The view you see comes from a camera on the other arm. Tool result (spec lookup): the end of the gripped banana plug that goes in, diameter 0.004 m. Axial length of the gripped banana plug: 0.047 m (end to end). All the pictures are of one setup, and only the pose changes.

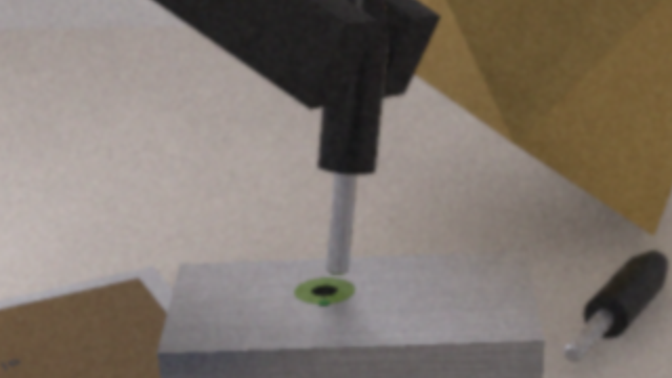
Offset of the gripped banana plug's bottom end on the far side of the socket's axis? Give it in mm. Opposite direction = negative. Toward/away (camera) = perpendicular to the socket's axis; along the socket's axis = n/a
+2
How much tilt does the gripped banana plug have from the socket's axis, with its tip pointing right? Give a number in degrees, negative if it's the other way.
-8
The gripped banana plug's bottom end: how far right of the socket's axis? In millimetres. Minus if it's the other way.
+2
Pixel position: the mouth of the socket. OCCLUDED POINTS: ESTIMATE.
(324, 290)

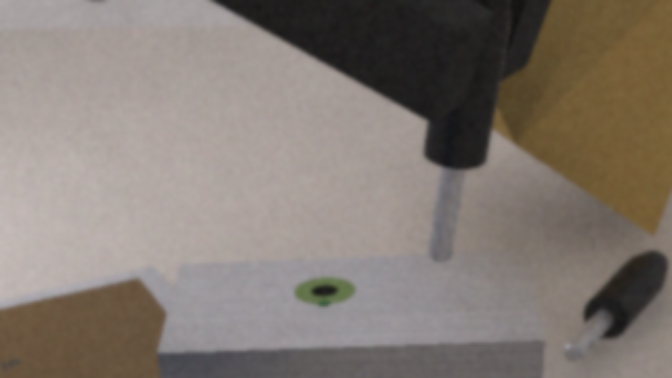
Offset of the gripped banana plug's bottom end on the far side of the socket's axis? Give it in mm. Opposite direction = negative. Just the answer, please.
-11
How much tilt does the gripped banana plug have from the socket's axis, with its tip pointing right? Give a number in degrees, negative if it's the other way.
-8
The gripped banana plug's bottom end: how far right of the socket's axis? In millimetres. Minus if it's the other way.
+19
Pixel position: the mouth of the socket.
(324, 290)

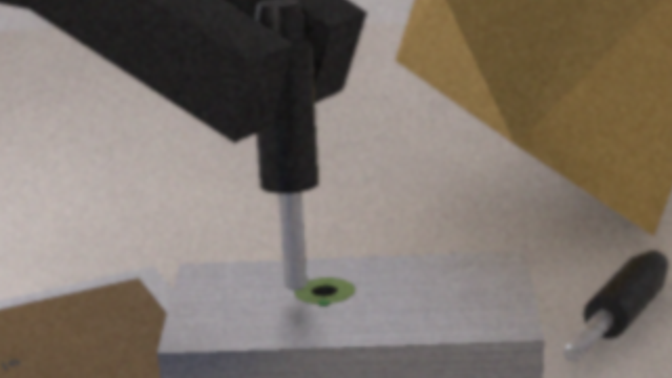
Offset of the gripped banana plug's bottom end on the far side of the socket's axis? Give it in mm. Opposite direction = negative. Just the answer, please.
-2
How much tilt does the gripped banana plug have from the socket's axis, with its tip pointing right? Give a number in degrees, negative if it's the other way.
0
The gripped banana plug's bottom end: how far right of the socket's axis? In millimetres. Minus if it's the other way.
-5
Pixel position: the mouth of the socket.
(324, 290)

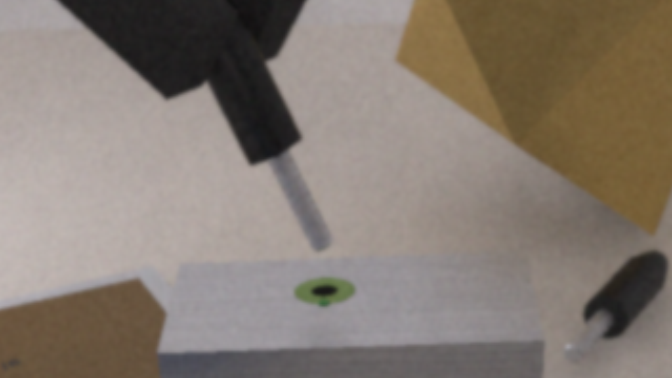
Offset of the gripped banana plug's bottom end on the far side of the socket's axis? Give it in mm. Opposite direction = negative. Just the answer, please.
-2
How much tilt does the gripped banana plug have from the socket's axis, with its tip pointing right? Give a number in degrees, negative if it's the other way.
+23
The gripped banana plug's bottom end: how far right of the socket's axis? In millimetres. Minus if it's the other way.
0
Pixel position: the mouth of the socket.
(324, 290)

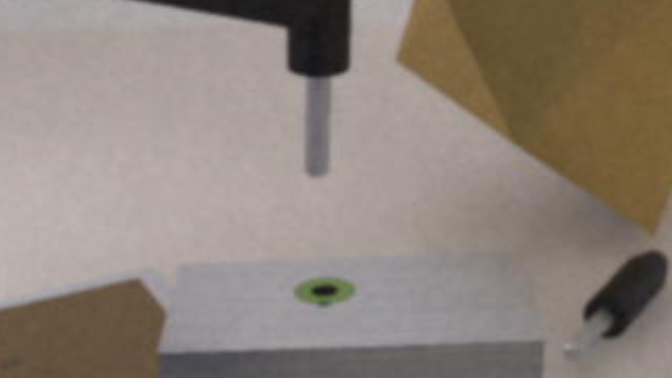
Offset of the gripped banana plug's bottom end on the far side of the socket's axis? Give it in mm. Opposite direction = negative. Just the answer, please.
-3
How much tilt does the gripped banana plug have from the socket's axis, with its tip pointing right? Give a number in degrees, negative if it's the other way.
-4
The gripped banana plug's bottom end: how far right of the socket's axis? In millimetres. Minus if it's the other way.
0
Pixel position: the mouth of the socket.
(324, 290)

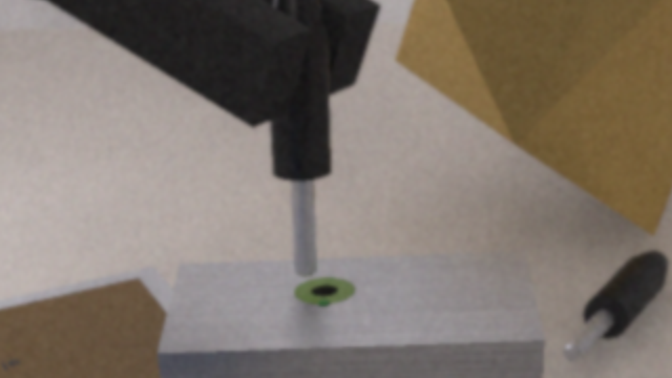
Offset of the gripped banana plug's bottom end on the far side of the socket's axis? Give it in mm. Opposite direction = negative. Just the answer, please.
+1
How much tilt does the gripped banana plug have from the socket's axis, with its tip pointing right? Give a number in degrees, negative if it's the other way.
-1
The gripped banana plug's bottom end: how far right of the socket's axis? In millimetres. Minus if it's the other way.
-3
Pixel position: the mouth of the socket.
(324, 290)

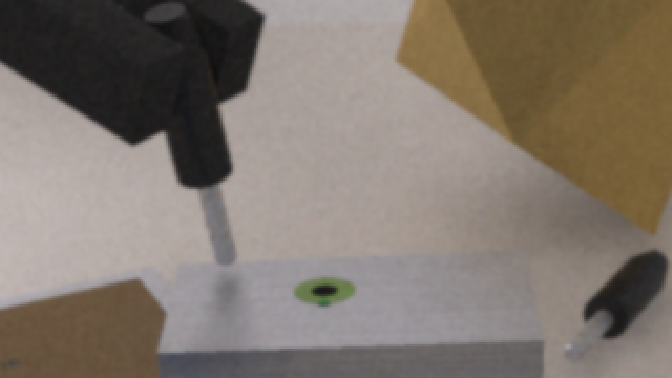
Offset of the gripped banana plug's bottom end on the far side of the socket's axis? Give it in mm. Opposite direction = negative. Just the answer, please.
+11
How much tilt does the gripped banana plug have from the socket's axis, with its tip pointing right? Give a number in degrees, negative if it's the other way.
+7
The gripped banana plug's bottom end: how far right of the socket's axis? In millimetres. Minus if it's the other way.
-17
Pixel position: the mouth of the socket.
(324, 290)

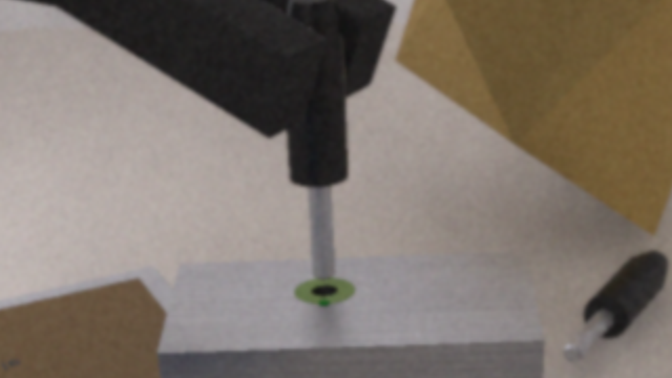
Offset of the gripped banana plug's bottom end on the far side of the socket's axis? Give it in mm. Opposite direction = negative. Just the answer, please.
0
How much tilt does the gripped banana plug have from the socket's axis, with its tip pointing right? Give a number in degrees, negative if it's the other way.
0
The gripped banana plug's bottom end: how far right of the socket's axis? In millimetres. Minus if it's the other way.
0
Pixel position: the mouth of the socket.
(324, 290)
